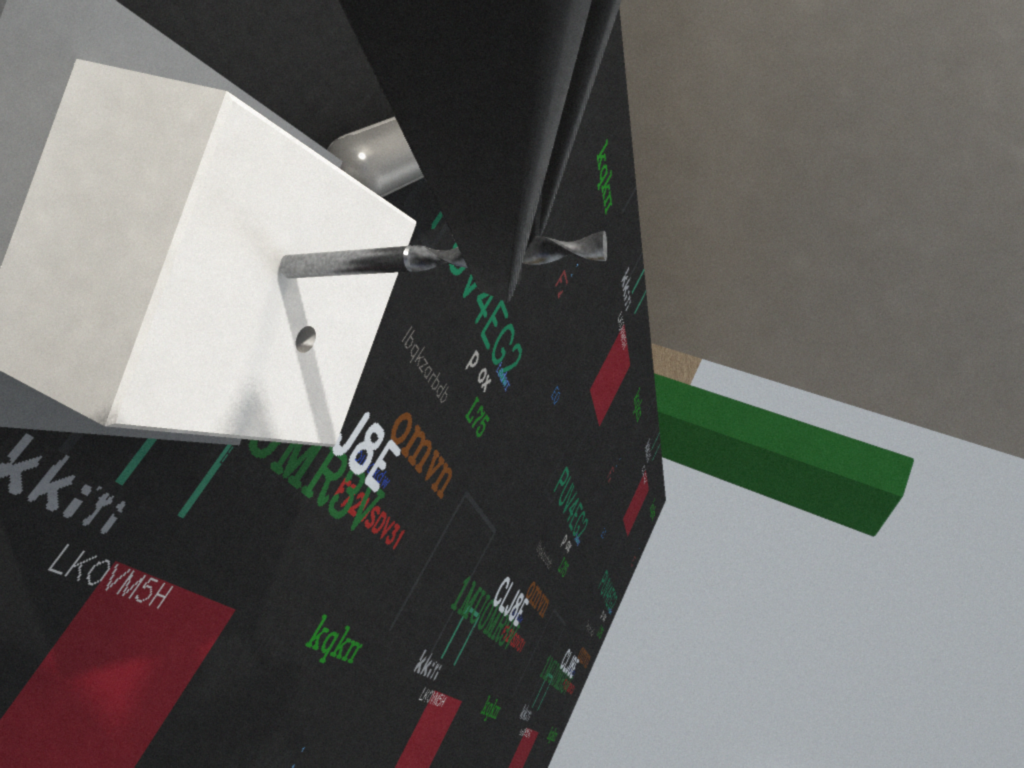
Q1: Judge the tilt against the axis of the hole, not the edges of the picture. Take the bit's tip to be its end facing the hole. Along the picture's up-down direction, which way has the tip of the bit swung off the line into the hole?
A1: Downward

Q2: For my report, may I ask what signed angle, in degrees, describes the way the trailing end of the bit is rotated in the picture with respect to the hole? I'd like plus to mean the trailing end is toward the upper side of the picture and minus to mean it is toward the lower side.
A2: +17°

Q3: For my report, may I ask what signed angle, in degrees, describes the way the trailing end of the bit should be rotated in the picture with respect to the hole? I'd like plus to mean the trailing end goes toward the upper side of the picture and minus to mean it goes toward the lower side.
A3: -17°

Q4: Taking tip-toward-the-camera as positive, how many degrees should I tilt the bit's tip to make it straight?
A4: 3 degrees

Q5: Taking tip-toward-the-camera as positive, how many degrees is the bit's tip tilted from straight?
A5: -3 degrees

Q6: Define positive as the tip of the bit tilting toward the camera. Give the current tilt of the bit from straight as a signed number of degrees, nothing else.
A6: -3

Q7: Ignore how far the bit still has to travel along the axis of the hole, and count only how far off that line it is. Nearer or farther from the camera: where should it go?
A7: farther

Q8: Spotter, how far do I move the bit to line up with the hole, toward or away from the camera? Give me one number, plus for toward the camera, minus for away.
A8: -13.6 mm

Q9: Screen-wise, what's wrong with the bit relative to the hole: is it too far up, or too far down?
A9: It's too far up on the screen.

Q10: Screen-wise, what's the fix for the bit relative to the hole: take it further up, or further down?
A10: Take it further down on the screen.
